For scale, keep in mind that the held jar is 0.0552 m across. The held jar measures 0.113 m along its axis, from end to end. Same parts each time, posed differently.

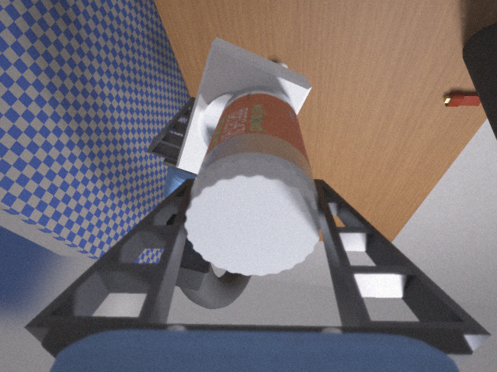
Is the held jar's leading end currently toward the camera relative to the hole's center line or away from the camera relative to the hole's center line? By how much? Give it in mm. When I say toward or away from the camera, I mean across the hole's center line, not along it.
toward, 8.1 mm
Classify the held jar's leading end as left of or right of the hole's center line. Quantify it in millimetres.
right, 14.9 mm
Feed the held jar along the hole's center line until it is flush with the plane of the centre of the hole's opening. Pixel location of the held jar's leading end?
[258, 122]
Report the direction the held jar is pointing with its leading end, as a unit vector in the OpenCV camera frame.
[0.05, -0.56, 0.83]

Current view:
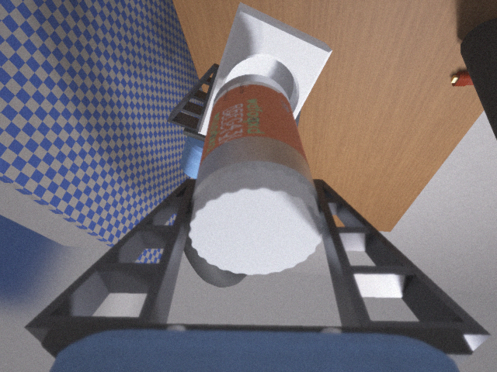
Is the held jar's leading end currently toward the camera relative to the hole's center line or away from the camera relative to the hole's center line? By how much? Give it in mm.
away, 2.0 mm
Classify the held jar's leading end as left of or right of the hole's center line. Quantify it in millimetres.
left, 6.5 mm
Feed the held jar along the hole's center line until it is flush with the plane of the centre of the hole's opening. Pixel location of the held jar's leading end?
[251, 98]
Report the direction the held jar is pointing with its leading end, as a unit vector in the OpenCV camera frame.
[-0.01, -0.65, 0.76]

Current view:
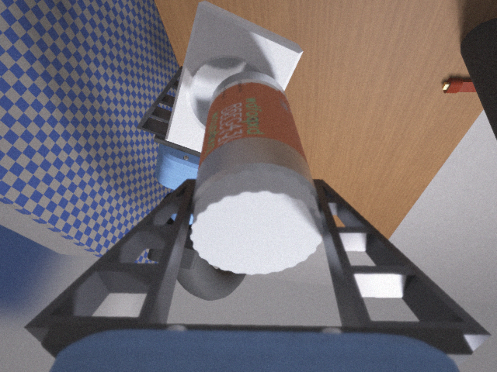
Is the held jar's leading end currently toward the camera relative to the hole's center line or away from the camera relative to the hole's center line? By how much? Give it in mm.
away, 0.9 mm
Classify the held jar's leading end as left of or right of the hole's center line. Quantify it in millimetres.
right, 15.7 mm
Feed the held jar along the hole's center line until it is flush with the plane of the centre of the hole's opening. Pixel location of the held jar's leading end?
[249, 105]
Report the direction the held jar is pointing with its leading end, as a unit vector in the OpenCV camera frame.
[-0.03, -0.66, 0.75]

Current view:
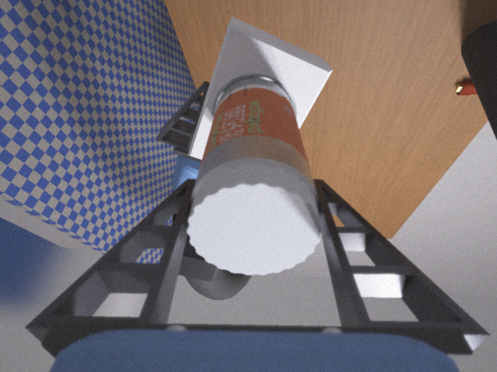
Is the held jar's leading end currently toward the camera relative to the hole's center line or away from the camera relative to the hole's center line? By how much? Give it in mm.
toward, 0.8 mm
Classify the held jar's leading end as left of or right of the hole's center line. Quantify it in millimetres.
right, 0.5 mm
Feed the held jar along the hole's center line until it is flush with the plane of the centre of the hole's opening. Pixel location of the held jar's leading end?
[254, 116]
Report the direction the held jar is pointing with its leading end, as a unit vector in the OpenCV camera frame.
[0.02, -0.62, 0.79]

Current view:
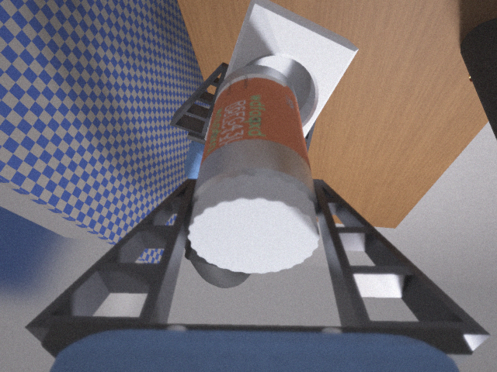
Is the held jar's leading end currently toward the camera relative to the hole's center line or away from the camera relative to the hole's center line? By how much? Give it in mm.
away, 0.4 mm
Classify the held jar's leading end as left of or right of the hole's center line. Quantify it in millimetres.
left, 12.8 mm
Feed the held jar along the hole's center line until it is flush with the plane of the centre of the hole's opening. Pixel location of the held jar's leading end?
[256, 102]
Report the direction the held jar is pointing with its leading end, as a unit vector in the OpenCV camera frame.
[0.03, -0.71, 0.71]

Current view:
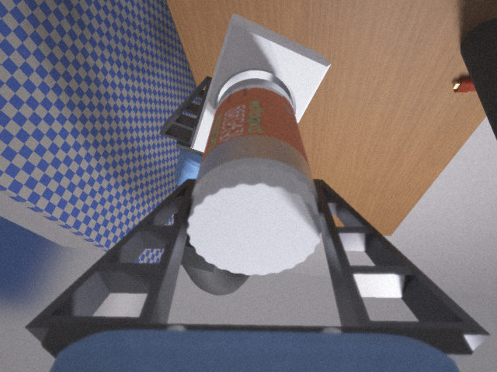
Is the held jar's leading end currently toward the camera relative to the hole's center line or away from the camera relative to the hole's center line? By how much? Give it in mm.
0.0 mm
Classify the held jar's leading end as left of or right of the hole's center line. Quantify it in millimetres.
0.0 mm
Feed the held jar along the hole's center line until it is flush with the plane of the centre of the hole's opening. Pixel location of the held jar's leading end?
[254, 111]
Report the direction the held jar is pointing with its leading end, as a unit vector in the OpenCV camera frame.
[0.02, -0.62, 0.79]

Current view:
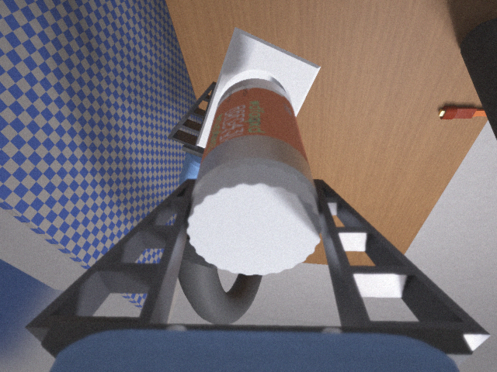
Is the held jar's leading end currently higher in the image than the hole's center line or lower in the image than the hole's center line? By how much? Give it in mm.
higher, 3.0 mm
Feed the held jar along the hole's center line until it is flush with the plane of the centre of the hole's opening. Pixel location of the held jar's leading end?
[255, 105]
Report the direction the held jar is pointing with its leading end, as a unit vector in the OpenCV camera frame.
[0.02, -0.62, 0.79]

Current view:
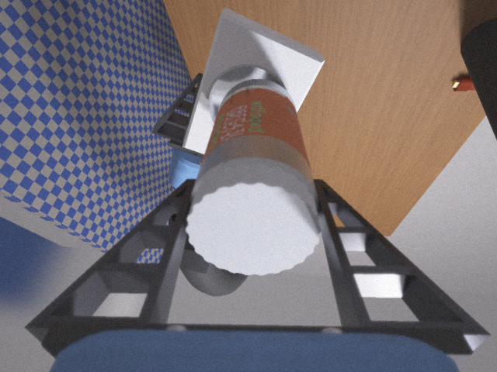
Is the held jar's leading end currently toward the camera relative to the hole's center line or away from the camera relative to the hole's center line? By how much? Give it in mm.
away, 4.0 mm
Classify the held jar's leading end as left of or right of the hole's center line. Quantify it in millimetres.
right, 7.3 mm
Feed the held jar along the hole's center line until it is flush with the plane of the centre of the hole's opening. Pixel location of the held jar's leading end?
[257, 114]
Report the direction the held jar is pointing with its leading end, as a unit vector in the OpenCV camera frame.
[0.04, -0.61, 0.79]
